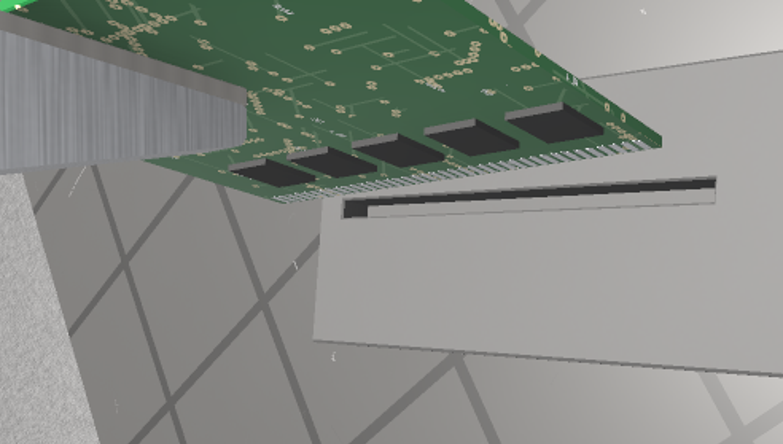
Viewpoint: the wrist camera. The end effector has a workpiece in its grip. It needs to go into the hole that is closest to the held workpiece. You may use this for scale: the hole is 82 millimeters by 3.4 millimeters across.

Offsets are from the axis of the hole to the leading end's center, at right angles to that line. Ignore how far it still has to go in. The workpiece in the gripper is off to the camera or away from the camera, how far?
Away from the camera, 4.7 mm.
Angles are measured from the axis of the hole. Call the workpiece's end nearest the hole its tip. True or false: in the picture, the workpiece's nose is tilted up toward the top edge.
False
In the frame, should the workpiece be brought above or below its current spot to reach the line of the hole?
Below
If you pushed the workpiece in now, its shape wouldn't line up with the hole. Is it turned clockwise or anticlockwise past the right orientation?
It's turned anticlockwise past it.
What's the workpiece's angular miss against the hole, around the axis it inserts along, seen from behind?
4 degrees counterclockwise
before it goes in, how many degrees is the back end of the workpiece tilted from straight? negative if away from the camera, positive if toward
+2°
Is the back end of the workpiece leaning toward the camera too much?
Yes
